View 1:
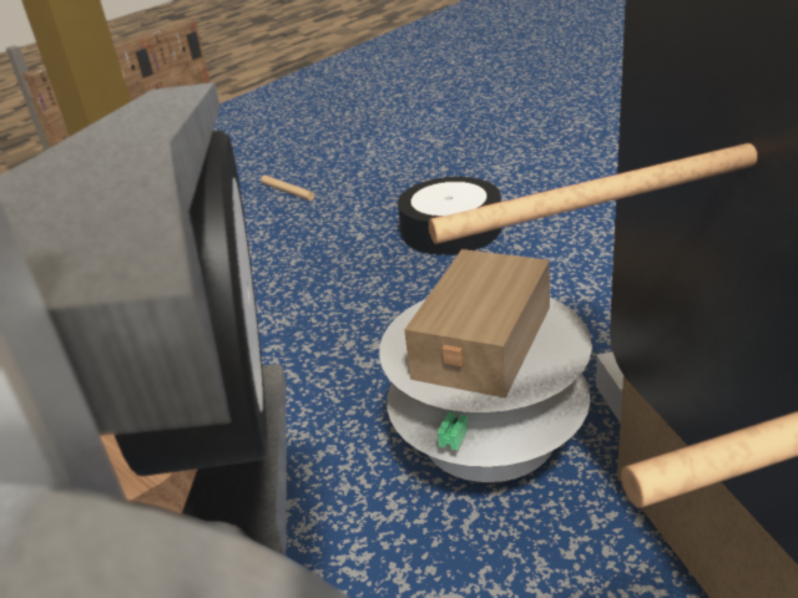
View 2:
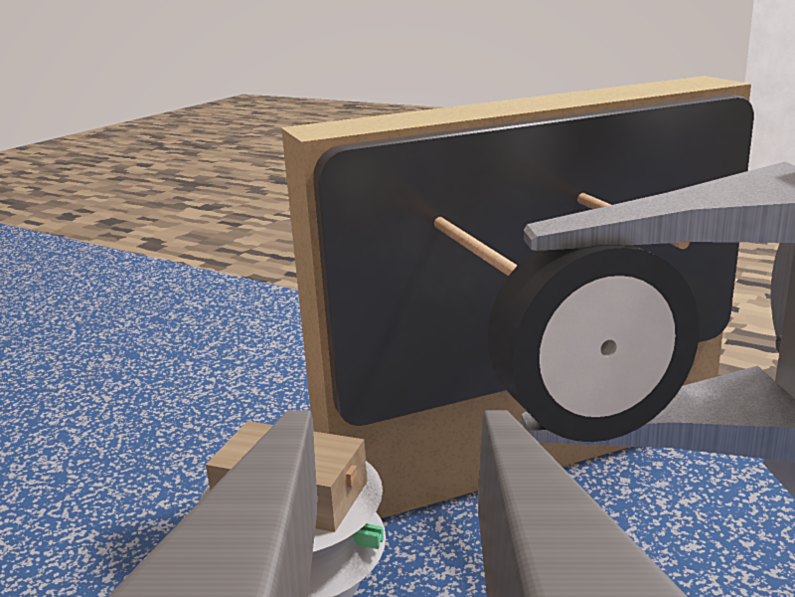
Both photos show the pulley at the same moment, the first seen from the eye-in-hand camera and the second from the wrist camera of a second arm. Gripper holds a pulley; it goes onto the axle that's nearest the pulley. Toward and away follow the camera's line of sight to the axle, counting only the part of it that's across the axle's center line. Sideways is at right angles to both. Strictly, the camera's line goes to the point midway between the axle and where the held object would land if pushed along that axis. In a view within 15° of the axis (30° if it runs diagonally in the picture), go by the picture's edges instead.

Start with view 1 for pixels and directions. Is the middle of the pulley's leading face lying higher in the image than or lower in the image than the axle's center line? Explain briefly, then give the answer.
Leading end at [248, 295], axle at [432, 231]
Gap along the axis ≈ 28.5 mm
Pushed straight on, it lands at [433, 249]
Its miss has a component of 17.7 px toward the bottom of the picture
Scale that way ≈ 6.64 px/mm
Offset = 17.7 / 6.64 = 2.7 mm
Answer: lower
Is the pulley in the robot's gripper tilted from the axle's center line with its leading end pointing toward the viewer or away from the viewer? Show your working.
If it were straight, the pulley would be seen about 90° from end-on
It's seen about 93° from end-on
Its tail end leans 93 - 90 = 3° away from the viewer, so its leading end points toward the viewer
Answer: toward
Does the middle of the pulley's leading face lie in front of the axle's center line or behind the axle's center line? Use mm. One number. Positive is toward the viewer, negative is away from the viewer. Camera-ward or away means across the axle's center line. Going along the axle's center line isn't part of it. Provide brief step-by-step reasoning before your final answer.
View 1: leading end at [248, 295], axle at [432, 231]
View 2: leading end at [575, 325], axle at [520, 275]
Let g be the gap along the axis, d the offset away from view 1's camera, and s the offset downward in view 1
s ≈ 2.7 mm
In view 1 it looks 28.1 mm out along the axis: 0.97 g + 0.25 d = 28.1
In view 2 it looks 2.8 mm across the axis (down is positive): 0.93 d + 0.37 s = 2.8
Solving: g = 28.5 mm, d = 1.9 mm
Answer: -1.9
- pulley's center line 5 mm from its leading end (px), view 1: [213, 299]
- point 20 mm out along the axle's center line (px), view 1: [302, 262]
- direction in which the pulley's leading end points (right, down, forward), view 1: [0.98, -0.11, 0.14]
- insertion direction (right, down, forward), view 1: [0.95, -0.24, 0.19]
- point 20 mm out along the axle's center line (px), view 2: [558, 300]
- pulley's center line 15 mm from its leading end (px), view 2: [604, 345]
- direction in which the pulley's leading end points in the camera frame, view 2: [-0.26, -0.28, 0.92]
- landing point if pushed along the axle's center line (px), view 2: [518, 286]
